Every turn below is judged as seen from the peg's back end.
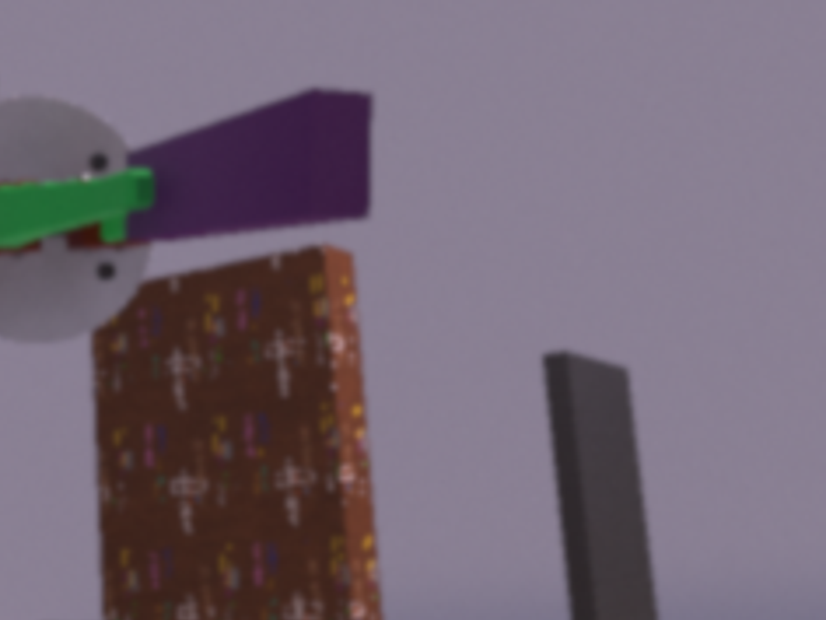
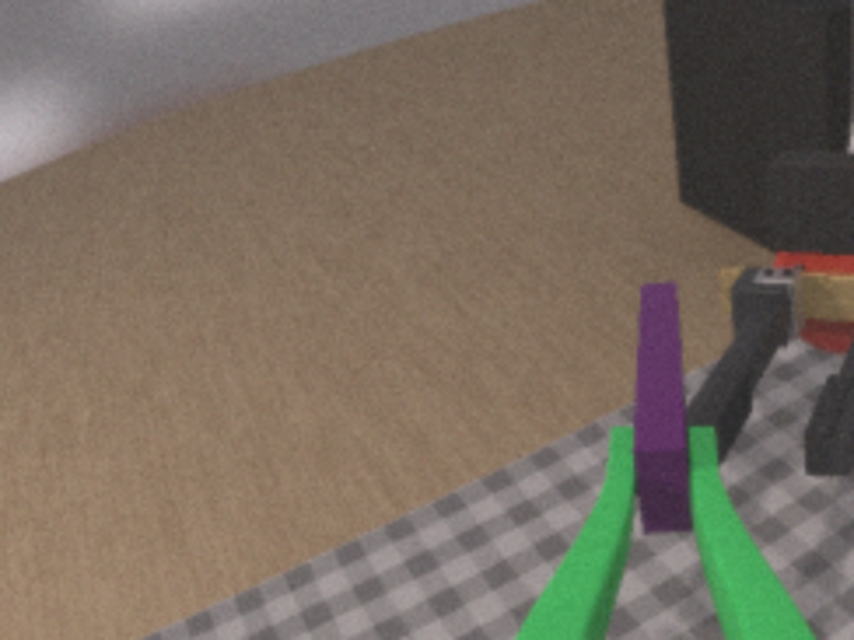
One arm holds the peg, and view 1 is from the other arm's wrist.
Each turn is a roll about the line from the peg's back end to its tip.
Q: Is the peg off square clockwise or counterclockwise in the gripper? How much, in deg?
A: 5° counterclockwise
